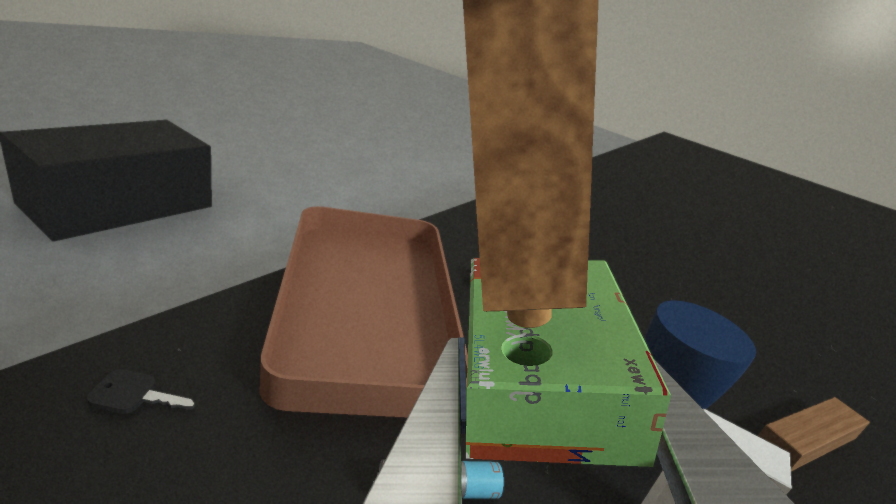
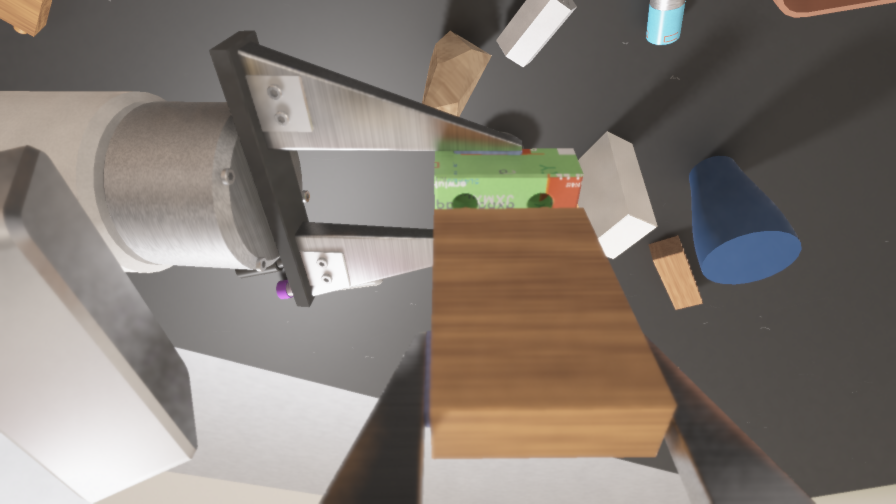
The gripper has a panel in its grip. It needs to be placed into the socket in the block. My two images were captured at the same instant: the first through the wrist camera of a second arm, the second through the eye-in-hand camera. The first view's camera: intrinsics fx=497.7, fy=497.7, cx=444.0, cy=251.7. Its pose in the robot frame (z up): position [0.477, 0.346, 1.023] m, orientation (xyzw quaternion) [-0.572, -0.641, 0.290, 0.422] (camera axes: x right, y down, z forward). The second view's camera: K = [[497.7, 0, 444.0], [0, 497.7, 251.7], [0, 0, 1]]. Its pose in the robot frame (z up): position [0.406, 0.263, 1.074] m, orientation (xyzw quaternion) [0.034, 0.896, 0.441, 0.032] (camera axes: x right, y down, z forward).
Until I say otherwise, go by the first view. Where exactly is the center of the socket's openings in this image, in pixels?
(521, 312)
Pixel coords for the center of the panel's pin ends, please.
(523, 283)
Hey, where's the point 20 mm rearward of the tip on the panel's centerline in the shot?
(521, 177)
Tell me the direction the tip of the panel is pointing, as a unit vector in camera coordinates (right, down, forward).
[0.09, 0.90, 0.43]
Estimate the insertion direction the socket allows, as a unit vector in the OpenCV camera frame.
[0.01, 0.89, 0.45]
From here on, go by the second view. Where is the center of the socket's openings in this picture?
(502, 204)
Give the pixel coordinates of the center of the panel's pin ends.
(504, 216)
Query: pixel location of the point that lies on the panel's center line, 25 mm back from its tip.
(514, 269)
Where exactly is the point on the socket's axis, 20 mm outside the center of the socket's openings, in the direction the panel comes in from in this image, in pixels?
(509, 246)
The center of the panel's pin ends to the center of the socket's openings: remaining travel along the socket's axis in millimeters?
6.4 mm
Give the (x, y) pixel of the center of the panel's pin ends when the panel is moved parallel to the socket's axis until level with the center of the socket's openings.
(502, 204)
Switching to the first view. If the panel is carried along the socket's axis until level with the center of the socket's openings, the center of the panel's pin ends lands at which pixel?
(521, 312)
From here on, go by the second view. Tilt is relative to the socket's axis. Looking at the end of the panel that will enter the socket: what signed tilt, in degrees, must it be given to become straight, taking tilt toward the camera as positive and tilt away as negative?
4.4°
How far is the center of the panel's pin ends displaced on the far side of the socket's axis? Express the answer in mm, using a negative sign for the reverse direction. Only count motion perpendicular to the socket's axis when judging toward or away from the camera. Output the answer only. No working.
0.0
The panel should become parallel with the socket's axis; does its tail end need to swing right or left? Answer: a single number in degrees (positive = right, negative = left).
-1.4
